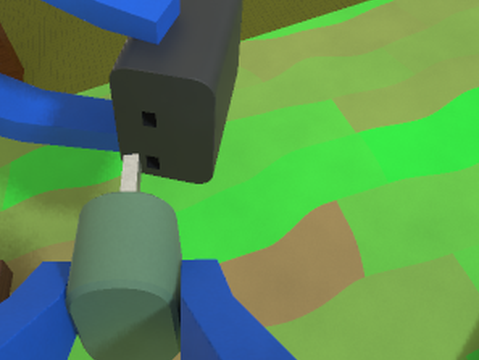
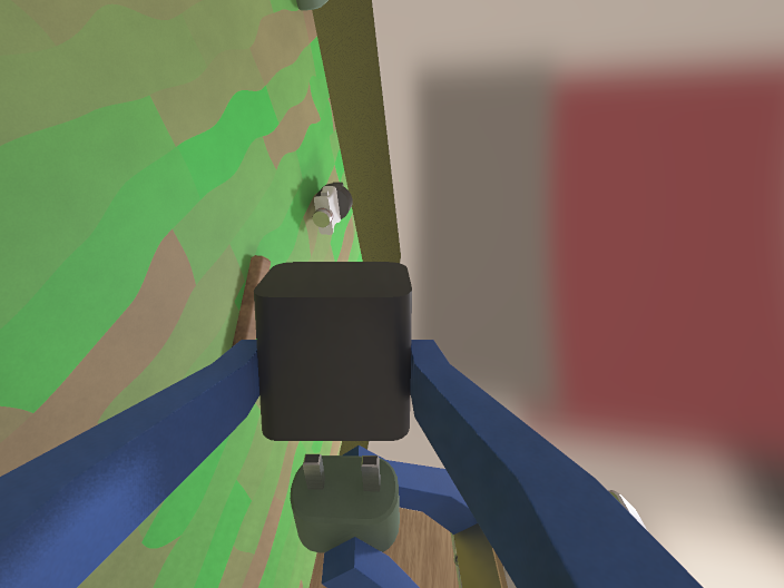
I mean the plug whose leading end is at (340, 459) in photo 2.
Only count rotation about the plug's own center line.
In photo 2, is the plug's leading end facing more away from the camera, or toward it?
toward
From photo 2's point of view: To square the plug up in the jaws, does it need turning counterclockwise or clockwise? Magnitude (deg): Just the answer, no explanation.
counterclockwise, 4°
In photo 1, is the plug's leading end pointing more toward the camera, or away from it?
away
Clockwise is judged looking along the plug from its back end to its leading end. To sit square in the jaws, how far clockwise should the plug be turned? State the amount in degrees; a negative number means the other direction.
4
